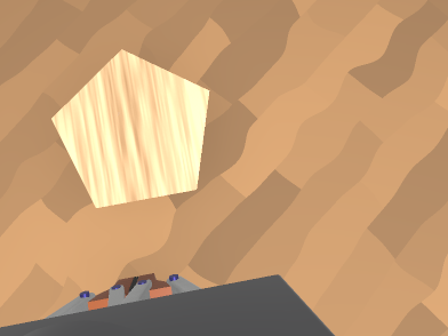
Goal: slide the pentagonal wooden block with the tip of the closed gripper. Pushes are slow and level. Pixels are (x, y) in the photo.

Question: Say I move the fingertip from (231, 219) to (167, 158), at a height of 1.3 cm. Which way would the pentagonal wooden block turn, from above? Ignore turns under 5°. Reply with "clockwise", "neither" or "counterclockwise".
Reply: neither
